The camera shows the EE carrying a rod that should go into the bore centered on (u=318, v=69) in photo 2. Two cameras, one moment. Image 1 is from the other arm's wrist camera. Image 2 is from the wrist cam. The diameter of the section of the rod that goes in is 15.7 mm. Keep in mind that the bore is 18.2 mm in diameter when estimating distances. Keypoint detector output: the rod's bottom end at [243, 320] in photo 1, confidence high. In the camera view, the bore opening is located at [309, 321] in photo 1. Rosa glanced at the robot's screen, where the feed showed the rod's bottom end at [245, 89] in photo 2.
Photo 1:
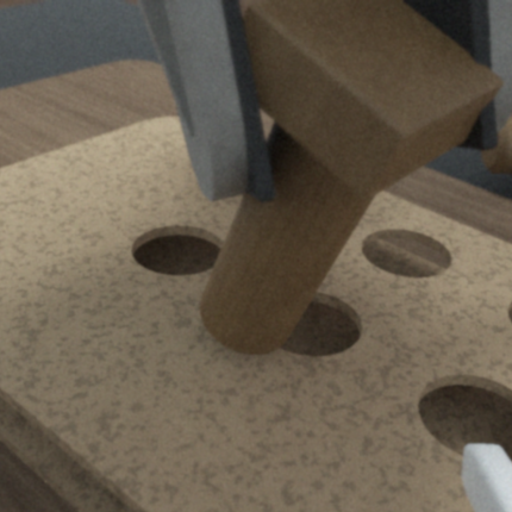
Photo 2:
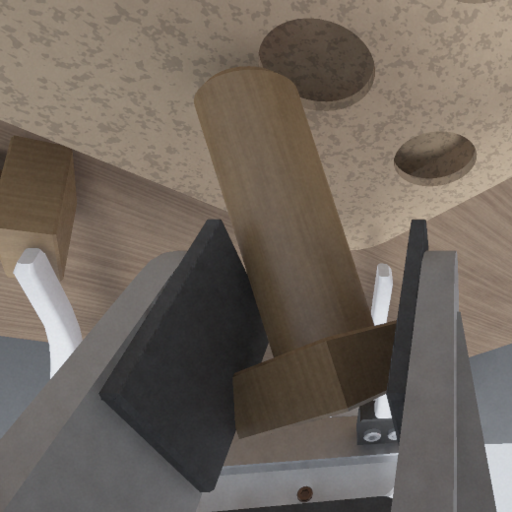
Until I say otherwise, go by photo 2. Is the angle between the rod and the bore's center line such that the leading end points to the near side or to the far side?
near side
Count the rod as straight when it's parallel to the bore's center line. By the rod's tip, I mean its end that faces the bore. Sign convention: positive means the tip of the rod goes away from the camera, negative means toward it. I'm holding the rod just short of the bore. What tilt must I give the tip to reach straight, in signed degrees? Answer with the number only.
14
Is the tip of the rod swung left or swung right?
It's swung left.
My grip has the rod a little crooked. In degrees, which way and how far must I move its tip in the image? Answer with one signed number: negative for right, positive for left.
-15°
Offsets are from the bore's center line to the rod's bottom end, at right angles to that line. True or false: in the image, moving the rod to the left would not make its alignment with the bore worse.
False
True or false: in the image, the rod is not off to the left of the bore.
False
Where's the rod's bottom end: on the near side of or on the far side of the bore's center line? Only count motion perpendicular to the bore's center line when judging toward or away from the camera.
far side
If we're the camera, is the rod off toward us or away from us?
away from us
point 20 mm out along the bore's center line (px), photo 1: [322, 219]
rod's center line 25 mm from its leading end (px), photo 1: [296, 216]
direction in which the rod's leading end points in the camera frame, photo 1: [-0.32, 0.59, 0.74]
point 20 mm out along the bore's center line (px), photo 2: [324, 168]
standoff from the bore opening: 2.3 mm
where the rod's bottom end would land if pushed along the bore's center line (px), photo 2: [245, 79]
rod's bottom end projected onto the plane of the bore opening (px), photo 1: [242, 331]
